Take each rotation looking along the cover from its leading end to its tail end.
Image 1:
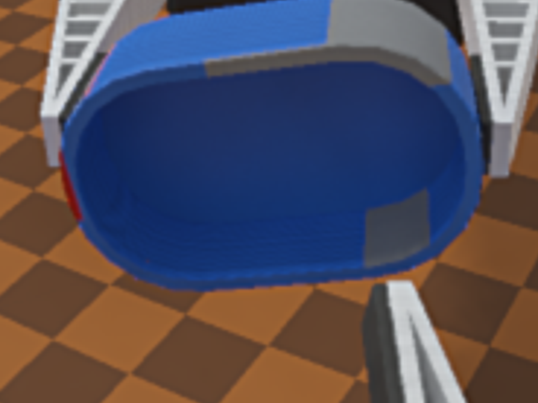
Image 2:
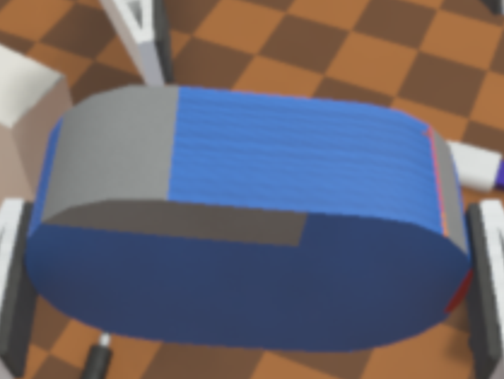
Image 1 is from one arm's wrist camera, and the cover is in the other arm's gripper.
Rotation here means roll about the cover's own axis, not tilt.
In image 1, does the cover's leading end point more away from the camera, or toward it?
toward

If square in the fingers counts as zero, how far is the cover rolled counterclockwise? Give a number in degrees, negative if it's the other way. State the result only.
8

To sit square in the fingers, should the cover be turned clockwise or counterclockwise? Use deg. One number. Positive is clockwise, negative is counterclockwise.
8
